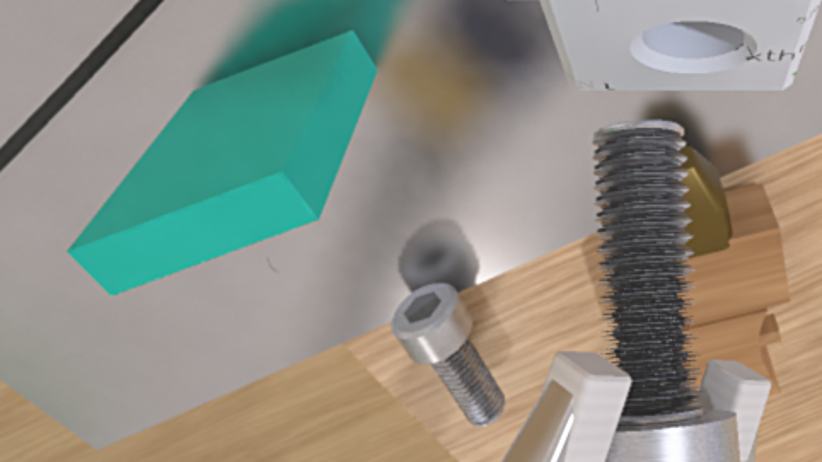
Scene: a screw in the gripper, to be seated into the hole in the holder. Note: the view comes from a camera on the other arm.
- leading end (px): (638,131)
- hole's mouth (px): (693,49)
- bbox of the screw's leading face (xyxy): [595, 120, 680, 141]
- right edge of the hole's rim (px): (744,49)
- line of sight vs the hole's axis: 65.8 degrees
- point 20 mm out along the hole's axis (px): (694,167)
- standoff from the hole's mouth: 11.2 mm
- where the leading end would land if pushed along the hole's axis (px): (639,70)
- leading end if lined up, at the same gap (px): (693,113)

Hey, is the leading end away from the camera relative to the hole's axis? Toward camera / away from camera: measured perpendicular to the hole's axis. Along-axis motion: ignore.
yes

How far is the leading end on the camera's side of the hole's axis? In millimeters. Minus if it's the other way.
-9.0

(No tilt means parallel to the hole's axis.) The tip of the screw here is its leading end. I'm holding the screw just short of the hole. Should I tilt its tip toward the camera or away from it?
Away from the camera.

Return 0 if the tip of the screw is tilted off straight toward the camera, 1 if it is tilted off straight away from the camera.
0

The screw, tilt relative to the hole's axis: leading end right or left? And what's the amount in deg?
left, 4.2 degrees
